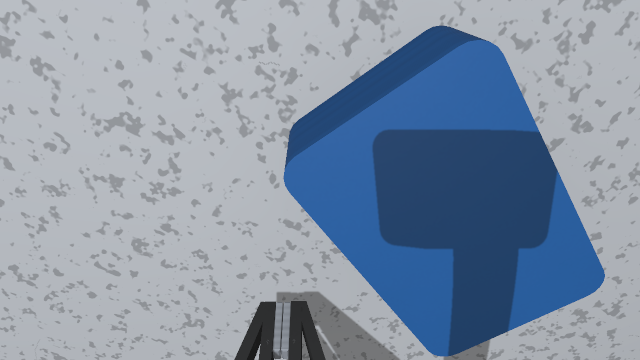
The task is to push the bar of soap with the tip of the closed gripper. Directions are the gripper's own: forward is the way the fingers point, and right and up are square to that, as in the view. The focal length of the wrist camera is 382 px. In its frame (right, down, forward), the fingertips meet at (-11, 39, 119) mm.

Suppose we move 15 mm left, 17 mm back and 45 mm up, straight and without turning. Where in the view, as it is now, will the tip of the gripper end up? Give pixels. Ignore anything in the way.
(192, 254)

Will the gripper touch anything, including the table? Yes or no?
No

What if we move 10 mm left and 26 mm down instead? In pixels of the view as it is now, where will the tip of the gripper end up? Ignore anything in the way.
(261, 349)

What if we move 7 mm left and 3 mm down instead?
(261, 312)

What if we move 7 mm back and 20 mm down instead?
(286, 358)
